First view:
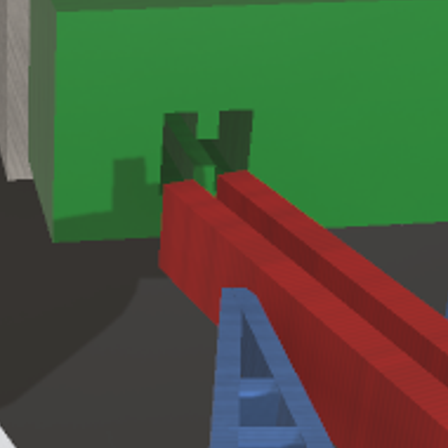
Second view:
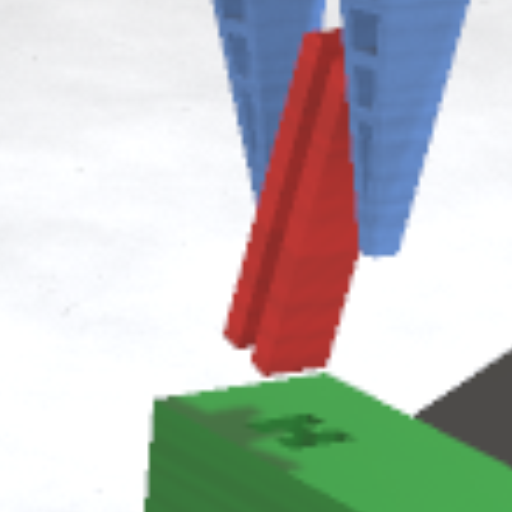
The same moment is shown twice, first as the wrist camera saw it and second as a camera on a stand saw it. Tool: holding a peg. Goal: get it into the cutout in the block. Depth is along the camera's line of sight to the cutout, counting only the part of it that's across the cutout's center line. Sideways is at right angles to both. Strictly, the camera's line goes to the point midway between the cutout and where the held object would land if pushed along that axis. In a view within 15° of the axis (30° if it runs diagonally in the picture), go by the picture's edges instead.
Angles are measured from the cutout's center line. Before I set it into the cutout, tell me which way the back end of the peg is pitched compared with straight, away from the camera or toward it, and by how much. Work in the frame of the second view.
Toward the camera by 12°

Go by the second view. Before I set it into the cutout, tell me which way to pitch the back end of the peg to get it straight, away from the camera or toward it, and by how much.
Away from the camera by 12°

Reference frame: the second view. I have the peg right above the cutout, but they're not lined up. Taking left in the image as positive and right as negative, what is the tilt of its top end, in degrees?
-9°

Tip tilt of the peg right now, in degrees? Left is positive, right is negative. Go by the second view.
+9°

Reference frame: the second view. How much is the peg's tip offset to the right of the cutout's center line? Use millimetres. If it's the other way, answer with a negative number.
-4.6

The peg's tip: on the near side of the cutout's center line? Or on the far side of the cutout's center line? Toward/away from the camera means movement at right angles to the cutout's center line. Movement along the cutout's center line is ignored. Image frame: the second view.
Far side

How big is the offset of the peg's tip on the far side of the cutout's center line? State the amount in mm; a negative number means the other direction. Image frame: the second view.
0.9

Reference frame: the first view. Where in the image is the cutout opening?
(205, 152)

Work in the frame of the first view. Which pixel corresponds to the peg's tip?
(199, 215)

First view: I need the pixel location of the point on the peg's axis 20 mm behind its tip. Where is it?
(300, 304)

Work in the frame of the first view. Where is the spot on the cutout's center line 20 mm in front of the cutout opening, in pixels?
(256, 230)

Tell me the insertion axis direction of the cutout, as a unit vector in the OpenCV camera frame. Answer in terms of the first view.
[-0.10, -0.40, 0.91]

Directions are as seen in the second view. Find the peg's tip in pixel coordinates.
(273, 354)

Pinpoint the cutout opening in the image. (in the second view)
(299, 431)

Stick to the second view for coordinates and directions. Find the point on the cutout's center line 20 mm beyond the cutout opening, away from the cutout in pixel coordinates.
(312, 293)

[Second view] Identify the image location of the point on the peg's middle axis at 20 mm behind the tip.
(308, 231)

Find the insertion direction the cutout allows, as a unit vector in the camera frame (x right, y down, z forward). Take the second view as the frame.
[-0.09, 0.92, 0.38]

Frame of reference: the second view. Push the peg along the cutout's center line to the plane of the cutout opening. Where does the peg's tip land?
(267, 426)

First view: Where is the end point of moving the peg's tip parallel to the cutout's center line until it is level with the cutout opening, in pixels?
(176, 176)
